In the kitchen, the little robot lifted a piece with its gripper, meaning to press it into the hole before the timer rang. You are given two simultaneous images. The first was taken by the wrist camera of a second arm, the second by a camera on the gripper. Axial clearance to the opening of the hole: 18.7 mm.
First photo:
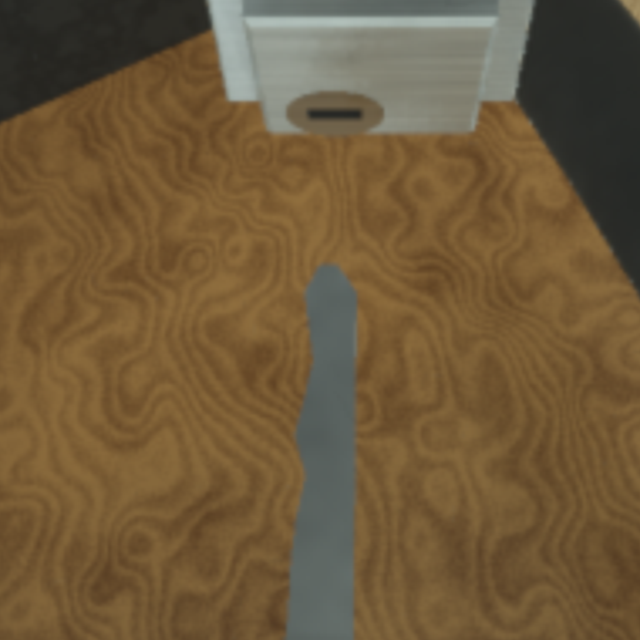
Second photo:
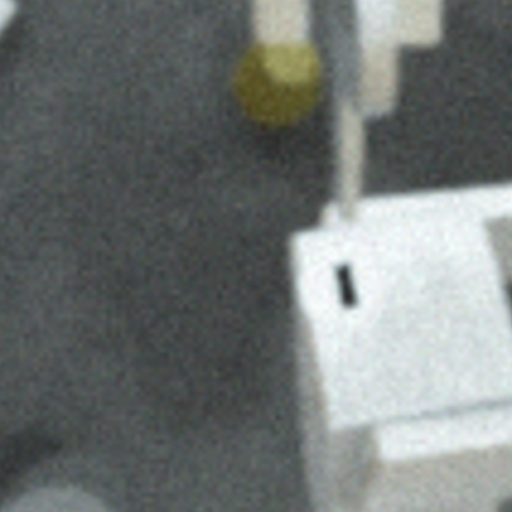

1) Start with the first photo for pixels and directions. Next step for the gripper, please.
It's lined up and straight, so slide it straight in.
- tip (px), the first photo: (328, 266)
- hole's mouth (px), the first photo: (335, 114)
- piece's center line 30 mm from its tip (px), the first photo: (319, 598)
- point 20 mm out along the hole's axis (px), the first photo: (330, 278)
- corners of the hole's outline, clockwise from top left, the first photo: (306, 109), (362, 109), (362, 119), (308, 119)
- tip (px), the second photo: (345, 213)
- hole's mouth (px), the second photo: (346, 285)
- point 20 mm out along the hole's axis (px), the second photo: (346, 210)
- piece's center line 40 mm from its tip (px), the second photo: (347, 9)
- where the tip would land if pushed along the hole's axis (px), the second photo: (345, 284)
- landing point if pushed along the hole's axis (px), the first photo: (333, 114)
